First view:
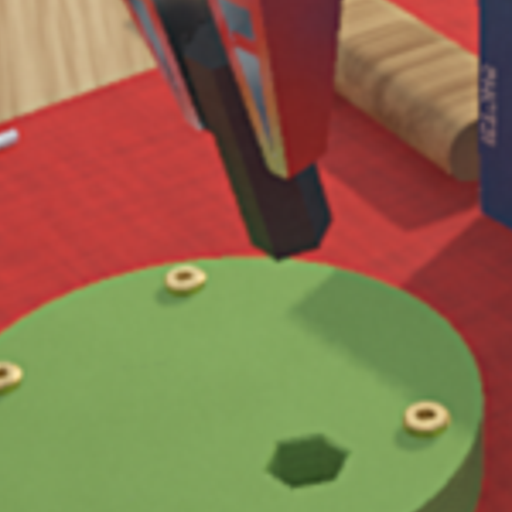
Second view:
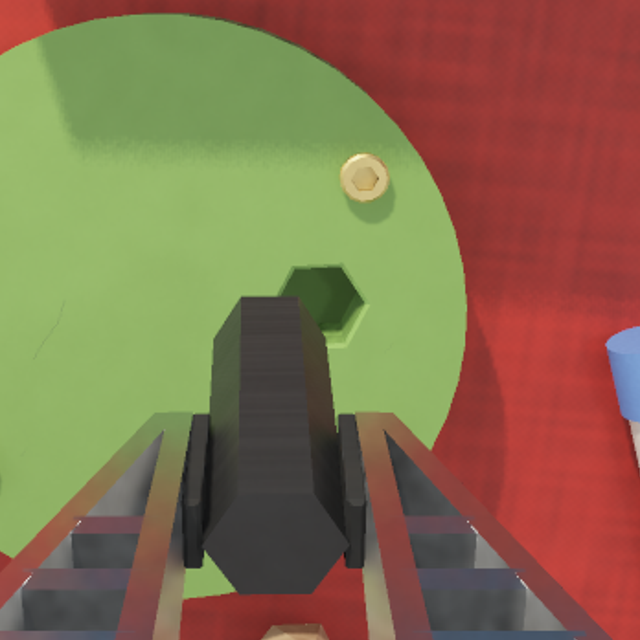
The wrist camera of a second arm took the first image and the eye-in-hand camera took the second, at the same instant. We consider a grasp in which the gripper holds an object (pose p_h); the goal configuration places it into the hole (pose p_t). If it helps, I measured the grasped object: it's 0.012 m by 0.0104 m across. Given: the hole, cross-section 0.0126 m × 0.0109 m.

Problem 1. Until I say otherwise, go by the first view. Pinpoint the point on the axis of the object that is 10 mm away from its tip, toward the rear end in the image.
(273, 176)
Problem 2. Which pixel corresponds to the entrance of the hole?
(305, 460)
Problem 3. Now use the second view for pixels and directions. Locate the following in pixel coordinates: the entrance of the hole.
(319, 307)
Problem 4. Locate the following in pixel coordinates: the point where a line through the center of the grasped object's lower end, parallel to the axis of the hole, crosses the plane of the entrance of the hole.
(270, 265)
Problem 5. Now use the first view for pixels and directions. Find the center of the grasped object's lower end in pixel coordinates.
(292, 232)
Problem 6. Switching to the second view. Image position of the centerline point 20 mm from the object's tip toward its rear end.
(273, 452)
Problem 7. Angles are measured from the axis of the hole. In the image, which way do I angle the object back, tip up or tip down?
Tip down
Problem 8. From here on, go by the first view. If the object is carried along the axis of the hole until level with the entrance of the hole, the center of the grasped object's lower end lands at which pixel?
(308, 423)
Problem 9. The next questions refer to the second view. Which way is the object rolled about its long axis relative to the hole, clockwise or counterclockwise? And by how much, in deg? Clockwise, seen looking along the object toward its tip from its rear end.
3 degrees clockwise
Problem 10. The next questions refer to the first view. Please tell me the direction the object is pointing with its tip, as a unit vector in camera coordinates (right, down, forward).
[0.28, 0.63, 0.73]
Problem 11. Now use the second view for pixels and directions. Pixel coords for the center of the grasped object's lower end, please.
(269, 338)
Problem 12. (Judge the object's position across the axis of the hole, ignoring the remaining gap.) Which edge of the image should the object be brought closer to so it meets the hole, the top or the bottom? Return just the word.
bottom
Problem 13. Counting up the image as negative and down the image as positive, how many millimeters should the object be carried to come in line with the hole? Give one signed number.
+5.9 mm
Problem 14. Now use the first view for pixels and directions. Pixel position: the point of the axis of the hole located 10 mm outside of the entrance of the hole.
(300, 404)
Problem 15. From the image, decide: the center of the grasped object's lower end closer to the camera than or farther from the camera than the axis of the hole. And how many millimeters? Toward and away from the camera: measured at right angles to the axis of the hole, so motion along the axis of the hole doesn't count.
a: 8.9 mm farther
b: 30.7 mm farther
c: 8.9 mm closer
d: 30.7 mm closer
a
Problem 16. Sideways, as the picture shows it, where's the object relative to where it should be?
Too far right
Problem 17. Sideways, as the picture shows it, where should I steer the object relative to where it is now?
Further left
